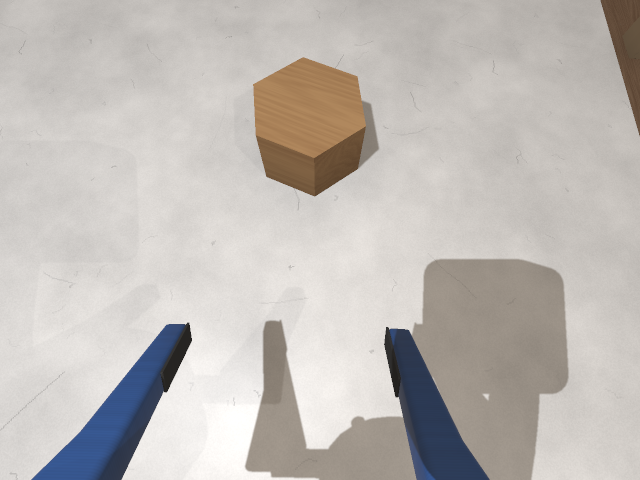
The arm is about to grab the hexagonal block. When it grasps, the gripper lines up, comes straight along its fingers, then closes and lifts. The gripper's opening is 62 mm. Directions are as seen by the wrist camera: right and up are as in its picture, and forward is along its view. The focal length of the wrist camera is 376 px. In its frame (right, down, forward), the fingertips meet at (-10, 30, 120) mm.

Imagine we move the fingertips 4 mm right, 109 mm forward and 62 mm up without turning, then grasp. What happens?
A finger catches its edge, and pushes it aside.

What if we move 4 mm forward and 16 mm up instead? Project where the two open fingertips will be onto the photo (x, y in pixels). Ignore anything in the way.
(194, 279) and (383, 283)

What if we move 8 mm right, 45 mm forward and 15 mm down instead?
(245, 339) and (386, 342)
